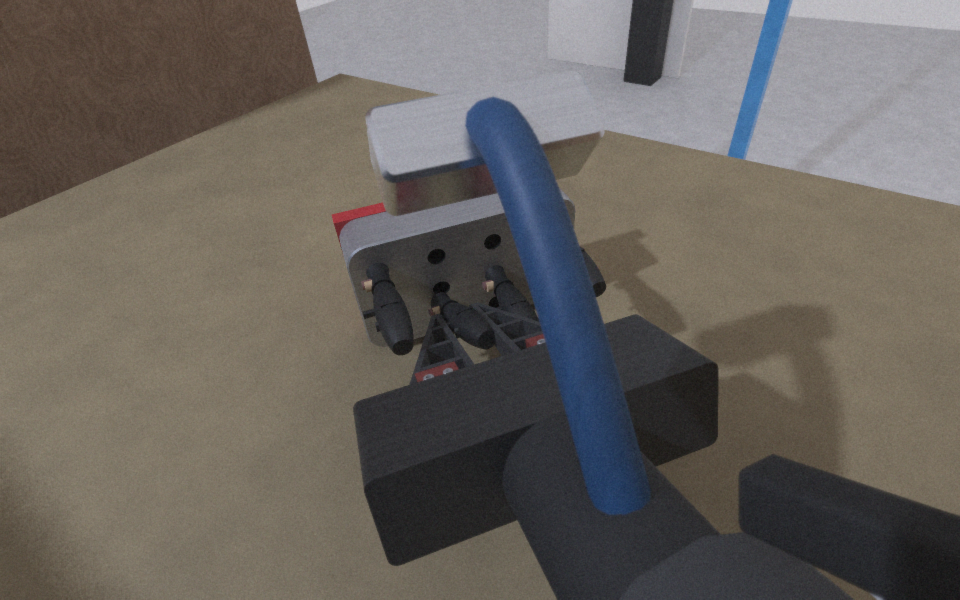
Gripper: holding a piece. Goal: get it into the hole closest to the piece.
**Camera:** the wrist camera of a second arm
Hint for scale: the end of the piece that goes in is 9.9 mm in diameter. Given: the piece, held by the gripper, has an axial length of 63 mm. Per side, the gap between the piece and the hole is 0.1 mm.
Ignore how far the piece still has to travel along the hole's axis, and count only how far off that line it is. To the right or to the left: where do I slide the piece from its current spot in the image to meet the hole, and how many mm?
To the right, 5.0 mm

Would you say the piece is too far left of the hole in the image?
Yes

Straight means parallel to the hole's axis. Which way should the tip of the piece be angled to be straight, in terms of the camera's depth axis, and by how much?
Toward the camera, 17°

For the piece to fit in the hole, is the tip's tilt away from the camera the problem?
Yes

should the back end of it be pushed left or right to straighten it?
left

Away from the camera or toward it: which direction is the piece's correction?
Toward the camera.
